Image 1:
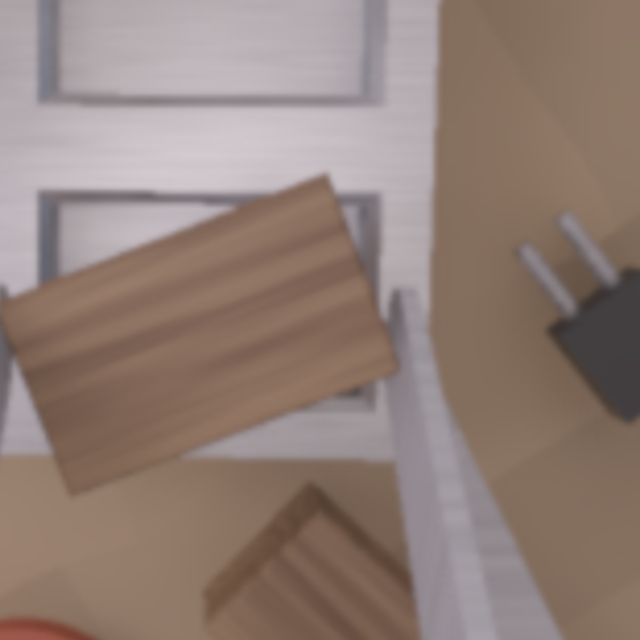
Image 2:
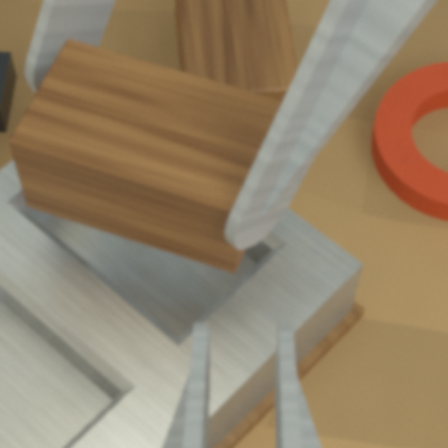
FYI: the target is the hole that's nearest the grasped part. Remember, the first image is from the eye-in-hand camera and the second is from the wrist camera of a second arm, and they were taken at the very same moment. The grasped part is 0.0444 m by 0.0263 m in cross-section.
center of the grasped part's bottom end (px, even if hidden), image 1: x=197, y=323
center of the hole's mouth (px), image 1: x=207, y=302
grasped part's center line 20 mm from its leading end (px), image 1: x=196, y=336
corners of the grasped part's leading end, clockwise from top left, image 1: x=22, y=296, x=309, y=182, x=373, y=350, x=88, y=459
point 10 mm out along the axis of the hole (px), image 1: x=207, y=307
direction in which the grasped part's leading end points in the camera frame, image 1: [0.04, -0.11, 0.99]
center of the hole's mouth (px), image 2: x=145, y=222
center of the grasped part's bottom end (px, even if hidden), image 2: x=154, y=189
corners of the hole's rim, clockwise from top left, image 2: x=19, y=201, x=114, y=123, x=273, y=243, x=178, y=333
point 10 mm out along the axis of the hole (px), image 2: x=142, y=194
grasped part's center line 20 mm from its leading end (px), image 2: x=148, y=125
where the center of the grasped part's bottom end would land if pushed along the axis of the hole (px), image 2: x=157, y=220
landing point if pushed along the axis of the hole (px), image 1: x=197, y=316

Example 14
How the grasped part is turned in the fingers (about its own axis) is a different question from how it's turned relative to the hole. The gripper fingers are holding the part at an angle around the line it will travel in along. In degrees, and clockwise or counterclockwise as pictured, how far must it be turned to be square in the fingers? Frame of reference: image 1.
22 degrees, clockwise

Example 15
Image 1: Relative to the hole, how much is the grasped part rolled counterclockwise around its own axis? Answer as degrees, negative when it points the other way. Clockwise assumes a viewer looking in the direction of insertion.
+22

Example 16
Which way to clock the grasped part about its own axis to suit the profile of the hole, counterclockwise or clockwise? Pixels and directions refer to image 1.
clockwise

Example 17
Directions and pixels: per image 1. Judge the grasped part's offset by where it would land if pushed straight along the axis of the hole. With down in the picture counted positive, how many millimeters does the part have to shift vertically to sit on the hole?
-2.2 mm
